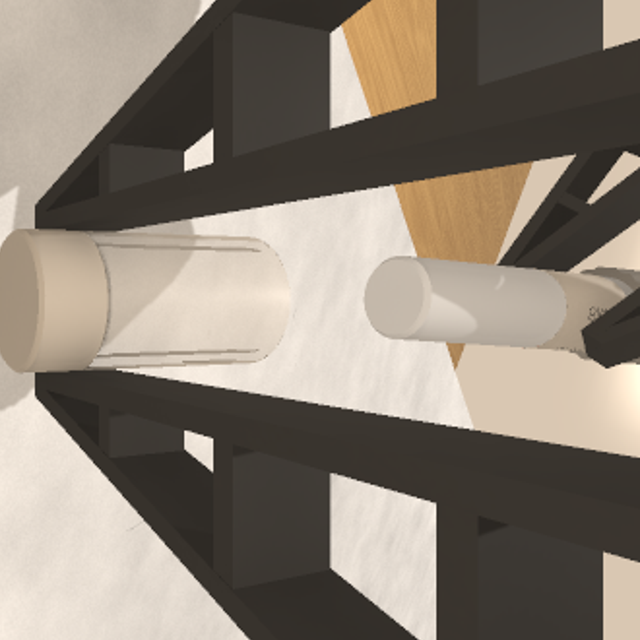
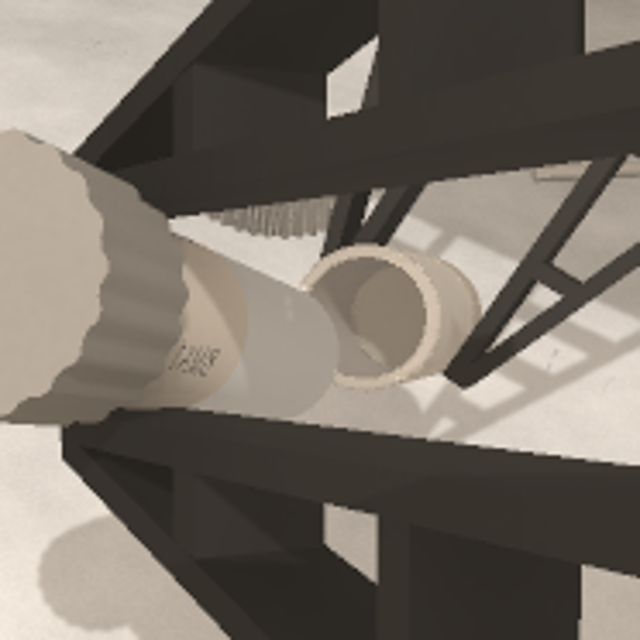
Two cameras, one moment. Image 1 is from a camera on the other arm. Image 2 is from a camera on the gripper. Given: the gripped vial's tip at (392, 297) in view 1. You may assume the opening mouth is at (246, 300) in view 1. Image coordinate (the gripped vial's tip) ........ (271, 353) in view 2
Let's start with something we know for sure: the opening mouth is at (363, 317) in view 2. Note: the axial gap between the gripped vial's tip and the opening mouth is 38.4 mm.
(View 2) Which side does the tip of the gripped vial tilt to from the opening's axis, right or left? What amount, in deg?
0 deg
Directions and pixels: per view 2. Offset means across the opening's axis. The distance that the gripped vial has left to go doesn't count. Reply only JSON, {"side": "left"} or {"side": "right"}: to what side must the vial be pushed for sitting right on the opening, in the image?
{"side": "right"}
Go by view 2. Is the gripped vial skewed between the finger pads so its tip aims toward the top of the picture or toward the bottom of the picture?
down
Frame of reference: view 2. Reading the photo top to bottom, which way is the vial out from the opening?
Toward the bottom
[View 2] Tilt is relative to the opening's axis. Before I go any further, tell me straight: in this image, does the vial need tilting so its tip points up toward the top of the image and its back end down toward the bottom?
Yes
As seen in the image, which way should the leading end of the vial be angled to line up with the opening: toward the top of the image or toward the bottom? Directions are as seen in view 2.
top
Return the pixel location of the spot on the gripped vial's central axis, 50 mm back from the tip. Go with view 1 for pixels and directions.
(582, 312)
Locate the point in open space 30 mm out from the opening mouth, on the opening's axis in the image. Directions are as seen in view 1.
(379, 299)
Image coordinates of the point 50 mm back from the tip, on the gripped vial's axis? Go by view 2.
(91, 304)
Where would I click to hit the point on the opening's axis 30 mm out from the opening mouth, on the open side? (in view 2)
(308, 319)
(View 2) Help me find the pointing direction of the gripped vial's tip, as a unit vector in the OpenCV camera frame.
[0.47, 0.08, 0.88]
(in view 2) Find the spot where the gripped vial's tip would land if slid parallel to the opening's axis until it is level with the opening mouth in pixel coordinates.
(348, 345)
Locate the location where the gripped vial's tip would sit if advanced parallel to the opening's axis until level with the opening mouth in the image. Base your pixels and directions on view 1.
(229, 297)
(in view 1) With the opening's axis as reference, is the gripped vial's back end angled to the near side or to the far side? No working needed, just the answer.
near side
